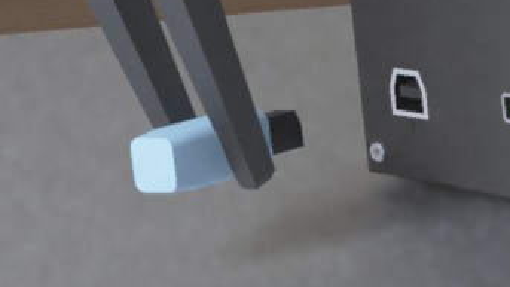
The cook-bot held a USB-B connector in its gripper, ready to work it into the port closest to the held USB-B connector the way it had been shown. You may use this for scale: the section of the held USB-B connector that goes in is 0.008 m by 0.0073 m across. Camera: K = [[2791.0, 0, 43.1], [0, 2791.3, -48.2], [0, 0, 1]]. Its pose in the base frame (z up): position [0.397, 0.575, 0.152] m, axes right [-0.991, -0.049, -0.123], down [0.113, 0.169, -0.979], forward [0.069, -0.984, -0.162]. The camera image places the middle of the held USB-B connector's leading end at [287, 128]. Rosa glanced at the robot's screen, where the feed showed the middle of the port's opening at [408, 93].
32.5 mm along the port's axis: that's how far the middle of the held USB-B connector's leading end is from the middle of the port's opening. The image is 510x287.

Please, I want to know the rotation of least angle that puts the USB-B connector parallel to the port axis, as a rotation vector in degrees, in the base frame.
[-2, 3, -10]

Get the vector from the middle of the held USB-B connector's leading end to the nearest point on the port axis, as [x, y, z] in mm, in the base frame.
[-0.4, 0.5, -0.2]

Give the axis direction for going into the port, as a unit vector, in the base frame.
[-0.78, -0.62, 0.00]

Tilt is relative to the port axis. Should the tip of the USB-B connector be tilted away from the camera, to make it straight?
No

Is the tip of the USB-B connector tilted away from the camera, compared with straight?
Yes

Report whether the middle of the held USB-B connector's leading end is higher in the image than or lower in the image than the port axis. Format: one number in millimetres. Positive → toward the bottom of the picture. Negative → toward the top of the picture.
0

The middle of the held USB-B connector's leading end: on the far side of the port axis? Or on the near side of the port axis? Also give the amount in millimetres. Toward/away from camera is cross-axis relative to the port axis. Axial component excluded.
1 mm to the far side

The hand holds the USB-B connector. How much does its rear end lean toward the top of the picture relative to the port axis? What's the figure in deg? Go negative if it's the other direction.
+1

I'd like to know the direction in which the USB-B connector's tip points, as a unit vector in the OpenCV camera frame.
[0.70, -0.13, 0.70]

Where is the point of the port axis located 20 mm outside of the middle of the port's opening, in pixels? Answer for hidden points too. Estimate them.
[336, 115]

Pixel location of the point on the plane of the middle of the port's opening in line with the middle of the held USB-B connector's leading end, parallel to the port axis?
[406, 92]
